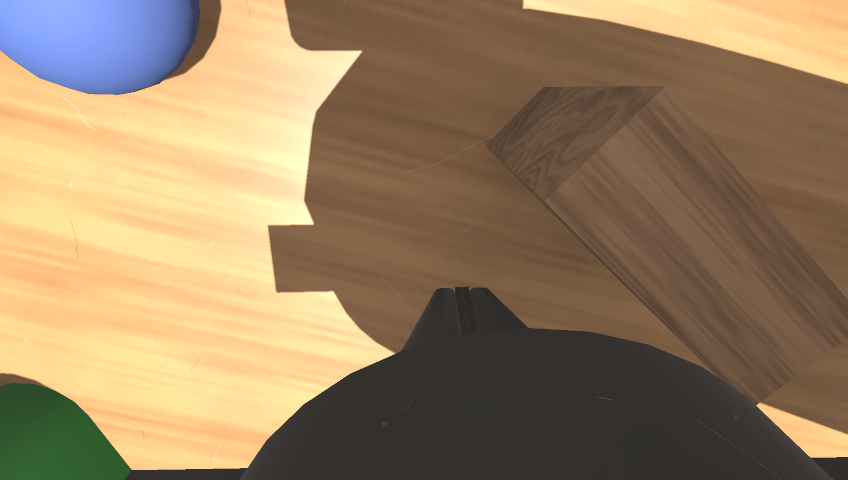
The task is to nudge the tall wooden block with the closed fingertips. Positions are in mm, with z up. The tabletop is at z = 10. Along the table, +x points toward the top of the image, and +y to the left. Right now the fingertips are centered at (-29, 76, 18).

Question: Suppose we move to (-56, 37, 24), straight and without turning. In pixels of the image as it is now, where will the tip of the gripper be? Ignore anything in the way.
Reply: (590, 389)

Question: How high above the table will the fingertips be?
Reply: 14 mm

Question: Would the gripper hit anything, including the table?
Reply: No
